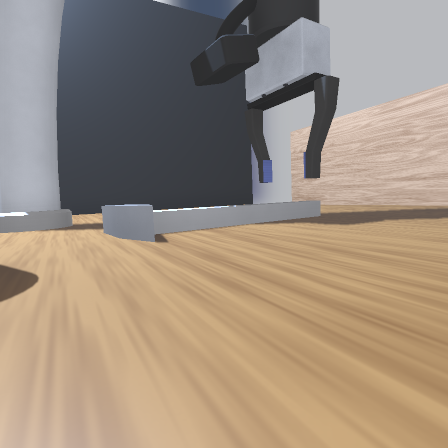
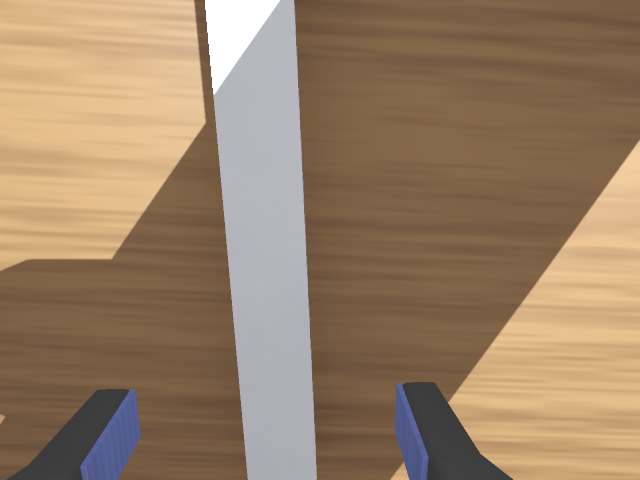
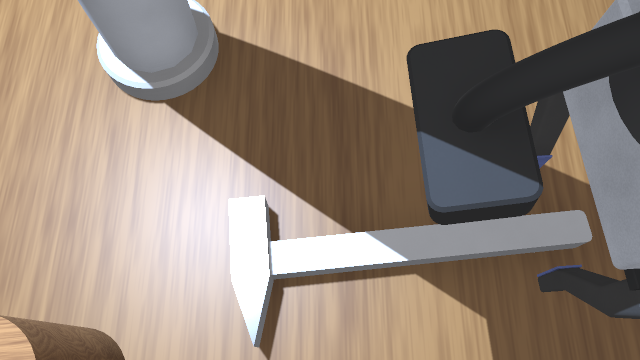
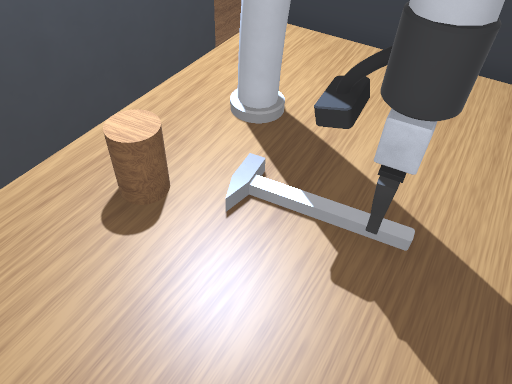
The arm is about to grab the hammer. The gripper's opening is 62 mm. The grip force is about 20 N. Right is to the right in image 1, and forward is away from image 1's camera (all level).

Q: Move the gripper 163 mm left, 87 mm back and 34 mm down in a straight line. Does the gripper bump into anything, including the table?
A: Yes
